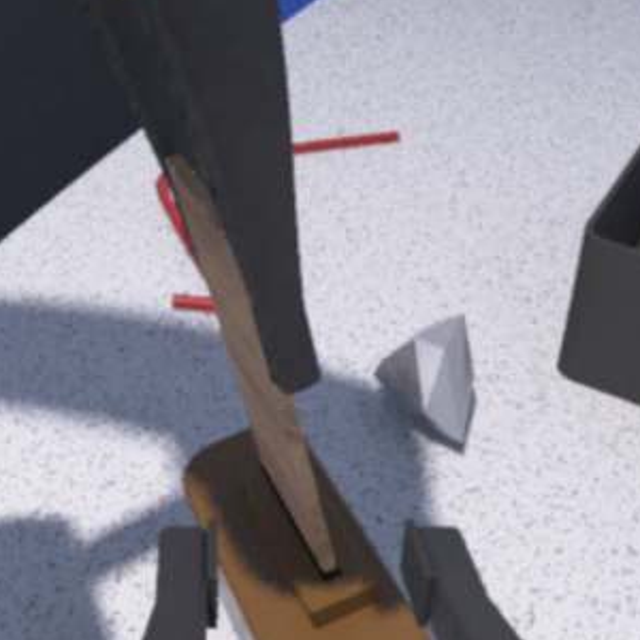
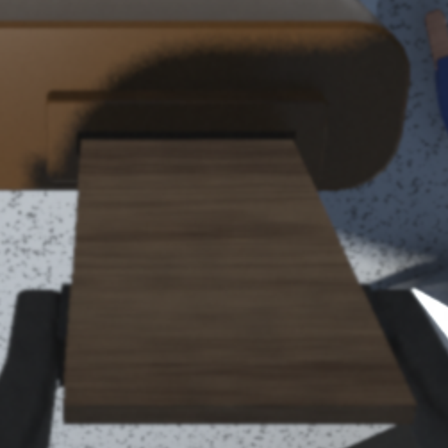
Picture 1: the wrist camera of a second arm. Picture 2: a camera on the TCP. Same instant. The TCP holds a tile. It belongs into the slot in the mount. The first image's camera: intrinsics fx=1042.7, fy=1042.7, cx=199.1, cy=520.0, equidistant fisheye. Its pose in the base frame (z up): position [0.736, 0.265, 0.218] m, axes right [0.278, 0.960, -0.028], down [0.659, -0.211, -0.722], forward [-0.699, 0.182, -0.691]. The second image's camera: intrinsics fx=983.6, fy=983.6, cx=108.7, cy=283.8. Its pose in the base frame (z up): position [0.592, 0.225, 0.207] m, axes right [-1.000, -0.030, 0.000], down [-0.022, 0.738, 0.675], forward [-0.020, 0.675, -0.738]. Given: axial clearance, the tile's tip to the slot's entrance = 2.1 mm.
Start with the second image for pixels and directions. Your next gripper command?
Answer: It's lined up and straight, so guide it straight in.

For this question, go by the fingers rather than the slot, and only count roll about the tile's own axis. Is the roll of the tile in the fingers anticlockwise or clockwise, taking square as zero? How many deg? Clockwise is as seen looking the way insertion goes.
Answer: 0 degrees
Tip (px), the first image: [297, 511]
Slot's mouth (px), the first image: [298, 517]
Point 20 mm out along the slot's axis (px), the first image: [281, 457]
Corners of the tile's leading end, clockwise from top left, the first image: [261, 461], [272, 456], [336, 567], [324, 572]
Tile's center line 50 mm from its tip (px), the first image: [248, 345]
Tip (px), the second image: [186, 146]
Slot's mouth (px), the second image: [185, 142]
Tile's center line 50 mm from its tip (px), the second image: [210, 270]
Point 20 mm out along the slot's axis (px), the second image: [193, 183]
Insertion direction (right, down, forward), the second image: [0.00, -0.48, 0.88]
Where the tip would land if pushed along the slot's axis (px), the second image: [185, 142]
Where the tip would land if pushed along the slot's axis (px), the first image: [298, 517]

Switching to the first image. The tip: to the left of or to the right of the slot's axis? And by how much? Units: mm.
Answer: 0.0 mm
